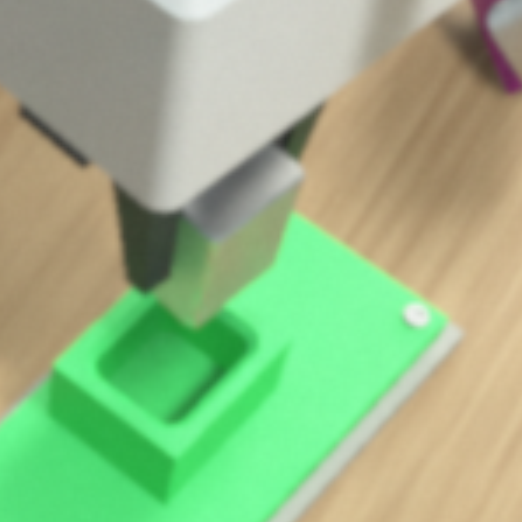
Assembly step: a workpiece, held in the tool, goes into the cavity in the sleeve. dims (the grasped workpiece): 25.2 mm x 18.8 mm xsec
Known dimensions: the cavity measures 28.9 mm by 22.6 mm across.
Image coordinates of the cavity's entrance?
(173, 351)

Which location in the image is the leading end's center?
(203, 267)

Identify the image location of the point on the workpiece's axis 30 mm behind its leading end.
(226, 182)

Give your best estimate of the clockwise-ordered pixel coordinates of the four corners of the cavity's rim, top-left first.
(87, 363), (173, 279), (257, 339), (172, 427)

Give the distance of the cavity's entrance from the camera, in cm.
42.3 cm

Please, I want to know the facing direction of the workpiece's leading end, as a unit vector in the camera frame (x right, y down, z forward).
[-0.02, 0.53, 0.85]

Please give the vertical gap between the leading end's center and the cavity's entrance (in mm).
23.3 mm

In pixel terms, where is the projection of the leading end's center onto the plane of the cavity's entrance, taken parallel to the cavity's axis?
(189, 329)

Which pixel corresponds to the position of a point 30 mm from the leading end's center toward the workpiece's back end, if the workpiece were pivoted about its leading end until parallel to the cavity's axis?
(222, 177)

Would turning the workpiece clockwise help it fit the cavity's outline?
No.

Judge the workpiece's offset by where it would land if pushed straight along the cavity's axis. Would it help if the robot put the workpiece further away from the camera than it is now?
No

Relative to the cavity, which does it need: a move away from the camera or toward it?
toward
